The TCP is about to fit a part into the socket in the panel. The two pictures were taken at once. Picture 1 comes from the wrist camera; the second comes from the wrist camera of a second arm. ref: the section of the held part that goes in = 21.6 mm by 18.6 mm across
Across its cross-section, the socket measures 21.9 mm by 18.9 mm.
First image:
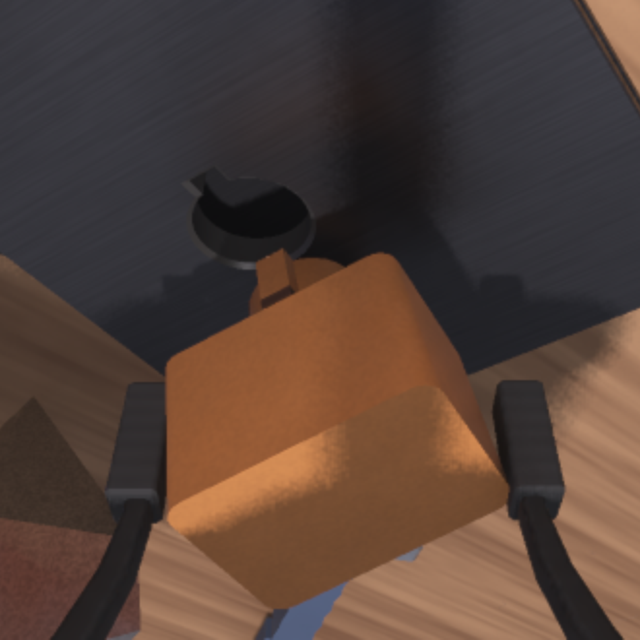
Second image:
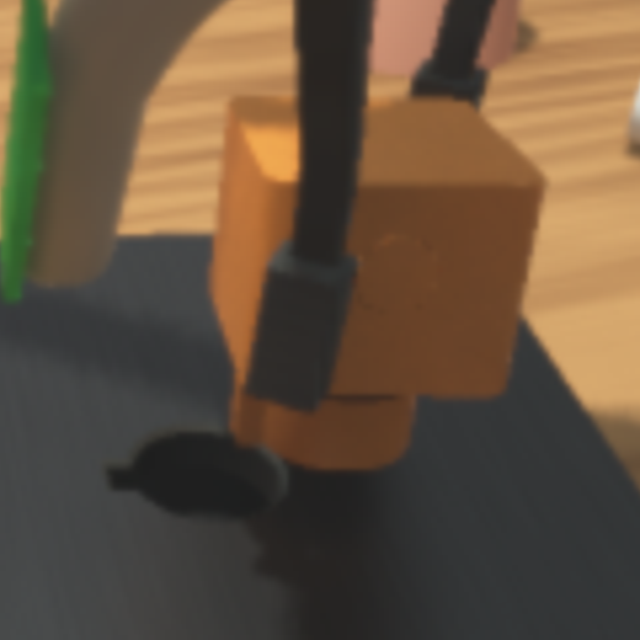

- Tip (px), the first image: [305, 300]
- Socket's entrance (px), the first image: [251, 225]
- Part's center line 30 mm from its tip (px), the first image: [337, 454]
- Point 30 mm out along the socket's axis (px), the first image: [233, 388]
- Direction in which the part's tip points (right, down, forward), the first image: [-0.18, -0.52, 0.84]
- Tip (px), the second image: [330, 439]
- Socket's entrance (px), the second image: [206, 470]
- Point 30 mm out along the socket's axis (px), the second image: [241, 263]
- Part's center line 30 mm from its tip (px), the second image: [364, 205]
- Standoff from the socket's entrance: 4 mm
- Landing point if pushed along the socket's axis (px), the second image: [324, 466]
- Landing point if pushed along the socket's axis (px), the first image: [306, 280]

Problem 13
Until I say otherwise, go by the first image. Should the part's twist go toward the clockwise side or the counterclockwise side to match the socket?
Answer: counterclockwise

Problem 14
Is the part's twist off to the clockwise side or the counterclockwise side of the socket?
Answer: clockwise

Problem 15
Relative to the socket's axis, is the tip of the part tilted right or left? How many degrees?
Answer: Left, 9°

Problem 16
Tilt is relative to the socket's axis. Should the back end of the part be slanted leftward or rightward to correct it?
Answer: It should be slanted leftward.

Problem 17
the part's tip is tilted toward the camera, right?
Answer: no

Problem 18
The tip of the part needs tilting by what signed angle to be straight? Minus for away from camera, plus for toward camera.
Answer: +7°

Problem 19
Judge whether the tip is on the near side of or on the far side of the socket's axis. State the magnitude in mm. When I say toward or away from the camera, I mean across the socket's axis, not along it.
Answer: Far side, 12 mm

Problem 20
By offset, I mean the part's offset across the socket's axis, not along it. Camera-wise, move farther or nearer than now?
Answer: Nearer

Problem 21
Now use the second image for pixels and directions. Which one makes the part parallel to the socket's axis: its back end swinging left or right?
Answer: Right
